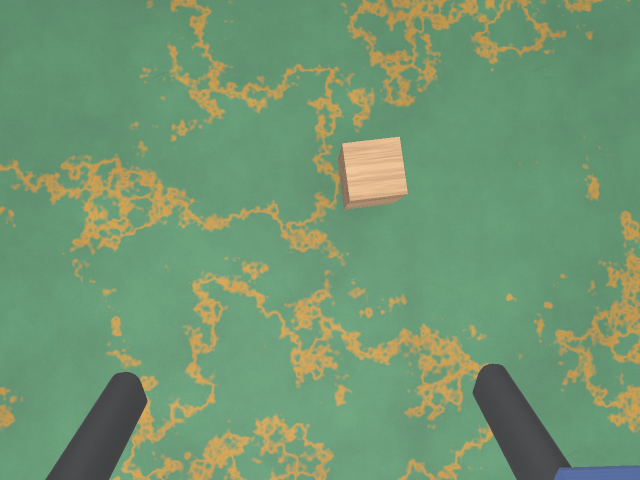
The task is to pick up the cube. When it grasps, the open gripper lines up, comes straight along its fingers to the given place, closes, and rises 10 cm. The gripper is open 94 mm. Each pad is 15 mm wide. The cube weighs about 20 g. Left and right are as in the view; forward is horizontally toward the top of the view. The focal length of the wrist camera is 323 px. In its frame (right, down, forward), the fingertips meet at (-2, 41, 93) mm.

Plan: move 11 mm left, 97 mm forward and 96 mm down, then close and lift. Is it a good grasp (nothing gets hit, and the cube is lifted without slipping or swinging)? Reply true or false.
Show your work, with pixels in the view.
Open fingertips: (214, 155) and (372, 154)
Their height above the table: 16 mm
Way in: a finger hits the cube at (385, 174).
Answer: false
